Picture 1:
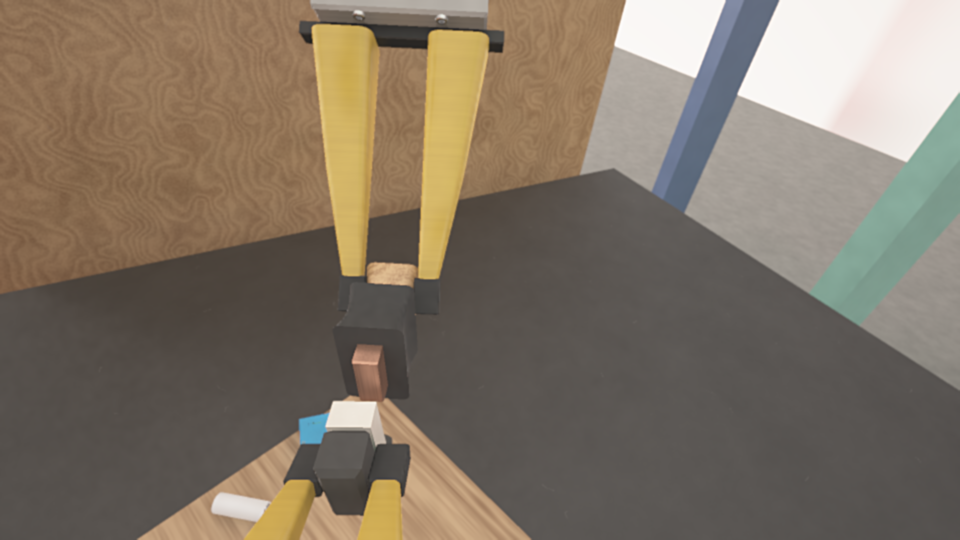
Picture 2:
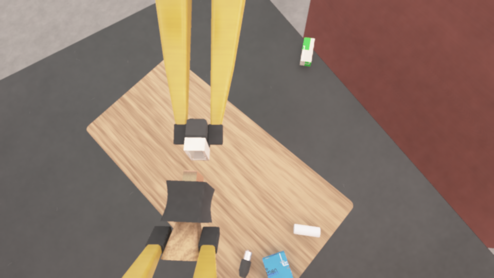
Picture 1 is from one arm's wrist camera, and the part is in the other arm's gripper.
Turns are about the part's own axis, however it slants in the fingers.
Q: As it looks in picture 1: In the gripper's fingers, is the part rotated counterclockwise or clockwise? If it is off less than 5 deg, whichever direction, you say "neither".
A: neither
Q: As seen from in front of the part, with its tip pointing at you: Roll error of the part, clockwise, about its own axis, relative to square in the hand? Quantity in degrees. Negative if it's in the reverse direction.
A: 0.0
